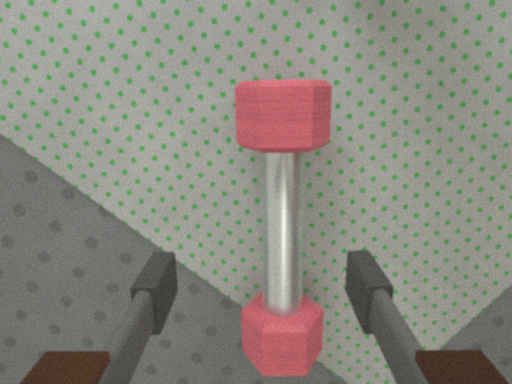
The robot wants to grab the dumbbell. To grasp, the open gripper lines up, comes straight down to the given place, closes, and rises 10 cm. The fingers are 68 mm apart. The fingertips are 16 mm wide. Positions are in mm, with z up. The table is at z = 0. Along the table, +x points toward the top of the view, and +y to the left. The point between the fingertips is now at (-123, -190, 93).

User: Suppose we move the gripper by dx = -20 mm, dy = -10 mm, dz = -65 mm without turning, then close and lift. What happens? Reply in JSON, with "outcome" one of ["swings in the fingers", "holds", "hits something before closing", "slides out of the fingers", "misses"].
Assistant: {"outcome": "slides out of the fingers"}

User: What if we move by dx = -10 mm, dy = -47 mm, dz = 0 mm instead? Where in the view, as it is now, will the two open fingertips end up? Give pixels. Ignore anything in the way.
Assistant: (293, 293) and (460, 293)

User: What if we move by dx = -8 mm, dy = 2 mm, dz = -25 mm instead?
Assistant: (185, 261) and (329, 260)

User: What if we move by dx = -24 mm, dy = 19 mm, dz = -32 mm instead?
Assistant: (155, 285) and (290, 284)

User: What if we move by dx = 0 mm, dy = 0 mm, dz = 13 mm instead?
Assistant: (169, 289) and (353, 288)

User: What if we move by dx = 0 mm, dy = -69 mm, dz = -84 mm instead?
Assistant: (317, 208) and (427, 207)

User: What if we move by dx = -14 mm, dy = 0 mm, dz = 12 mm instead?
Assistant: (172, 320) and (350, 319)

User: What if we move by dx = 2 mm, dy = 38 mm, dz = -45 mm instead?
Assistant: (123, 227) and (253, 227)

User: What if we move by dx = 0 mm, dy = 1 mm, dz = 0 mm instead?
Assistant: (175, 272) and (344, 271)
